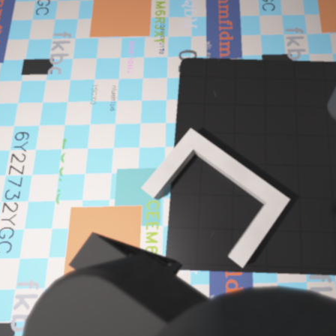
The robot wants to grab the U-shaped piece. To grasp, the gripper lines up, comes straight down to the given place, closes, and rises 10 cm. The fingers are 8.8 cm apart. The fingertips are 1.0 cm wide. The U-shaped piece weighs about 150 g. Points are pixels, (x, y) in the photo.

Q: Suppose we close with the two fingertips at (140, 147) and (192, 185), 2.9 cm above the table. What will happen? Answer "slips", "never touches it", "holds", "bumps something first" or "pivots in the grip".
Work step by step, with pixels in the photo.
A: Way in: clear.
Between the pads: nothing. They close 0.7 cm short of it.
Answer: never touches it
